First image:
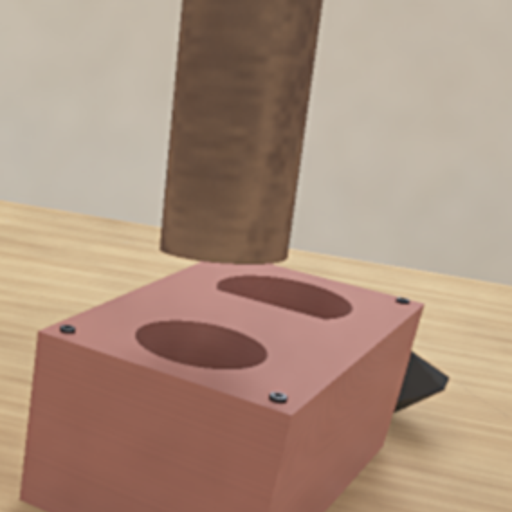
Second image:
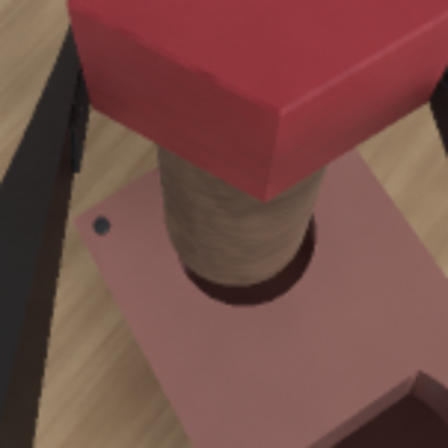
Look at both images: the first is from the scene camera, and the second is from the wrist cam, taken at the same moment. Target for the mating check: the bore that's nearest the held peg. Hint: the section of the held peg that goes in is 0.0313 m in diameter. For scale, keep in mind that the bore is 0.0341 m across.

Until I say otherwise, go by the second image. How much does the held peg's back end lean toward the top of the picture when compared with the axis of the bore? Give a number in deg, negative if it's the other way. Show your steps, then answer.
Bottom at x=235, y=211
50 mm back along its center line: x=243, y=138
If it were straight, that would be at x=210, y=140
The difference has a component of 1.2 px toward the top of the picture
At about 5.44 px/mm, that's 1.2 / 5.44 = 0.2 mm
Its back end leans asin(0.2 / 50) = 0° that way
Answer: 0
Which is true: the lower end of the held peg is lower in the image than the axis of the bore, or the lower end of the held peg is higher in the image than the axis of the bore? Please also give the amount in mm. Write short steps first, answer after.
Bottom at x=235, y=211, bore at x=244, y=231
Gap along the axis ≈ 23.9 mm
Pushed straight in, it lands at x=244, y=237
Its miss has a component of 5.9 px toward the bottom of the picture
Scale that way ≈ 4.26 px/mm
Offset = 5.9 / 4.26 = 1.4 mm
Answer: 1.4 mm lower
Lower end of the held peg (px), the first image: x=222, y=252
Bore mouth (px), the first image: x=200, y=343
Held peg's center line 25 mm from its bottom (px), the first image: x=234, y=147
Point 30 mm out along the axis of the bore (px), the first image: x=222, y=228
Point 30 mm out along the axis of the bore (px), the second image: x=232, y=198
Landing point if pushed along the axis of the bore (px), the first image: x=205, y=343
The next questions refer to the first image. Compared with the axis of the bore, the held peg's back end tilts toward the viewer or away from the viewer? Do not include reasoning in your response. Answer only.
Away
